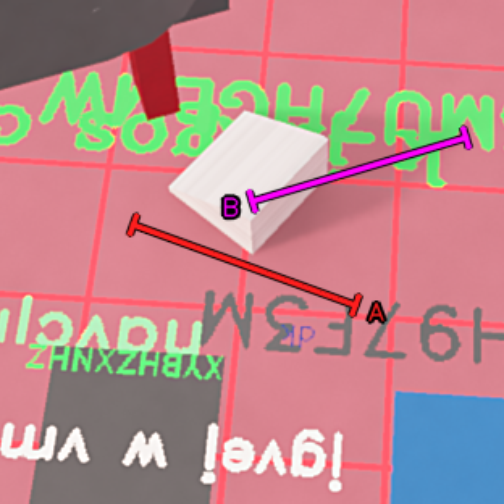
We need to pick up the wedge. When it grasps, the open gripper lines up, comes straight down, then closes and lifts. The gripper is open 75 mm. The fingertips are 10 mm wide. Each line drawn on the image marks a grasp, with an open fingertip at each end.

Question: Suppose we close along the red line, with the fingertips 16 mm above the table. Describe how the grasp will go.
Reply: The fingers miss it, and close on air.
